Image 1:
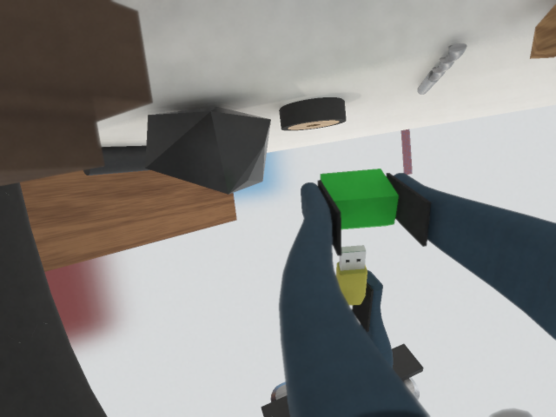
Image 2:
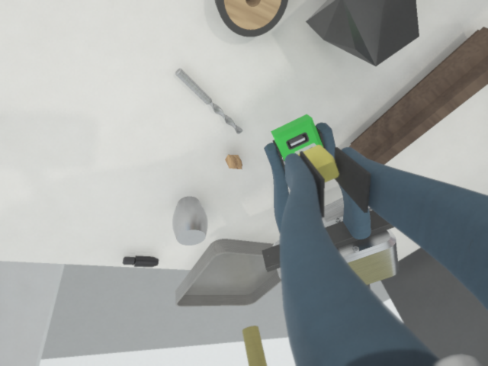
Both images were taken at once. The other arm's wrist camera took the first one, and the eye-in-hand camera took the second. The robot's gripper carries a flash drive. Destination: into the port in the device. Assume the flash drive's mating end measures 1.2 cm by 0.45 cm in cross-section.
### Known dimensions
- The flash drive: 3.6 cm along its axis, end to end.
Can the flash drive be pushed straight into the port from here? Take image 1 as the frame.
Yes. It's lined up and straight, so slide it straight in.
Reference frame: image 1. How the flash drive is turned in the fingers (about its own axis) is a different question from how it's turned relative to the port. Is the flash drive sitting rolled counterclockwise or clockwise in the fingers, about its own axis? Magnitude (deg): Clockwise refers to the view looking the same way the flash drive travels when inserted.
Counterclockwise, 19.7 degrees
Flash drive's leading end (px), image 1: [352, 248]
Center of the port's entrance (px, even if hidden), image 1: [354, 212]
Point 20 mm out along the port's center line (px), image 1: [352, 246]
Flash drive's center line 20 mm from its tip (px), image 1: [351, 278]
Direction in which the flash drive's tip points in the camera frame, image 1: [-0.09, -0.83, -0.55]
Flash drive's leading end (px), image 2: [305, 150]
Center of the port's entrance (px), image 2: [297, 141]
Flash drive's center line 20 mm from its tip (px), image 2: [315, 162]
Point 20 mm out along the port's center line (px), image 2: [305, 150]
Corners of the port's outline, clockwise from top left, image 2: [287, 141], [305, 133], [308, 140], [290, 148]
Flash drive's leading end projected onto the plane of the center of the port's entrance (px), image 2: [297, 141]
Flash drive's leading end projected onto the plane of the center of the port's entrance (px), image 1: [354, 212]
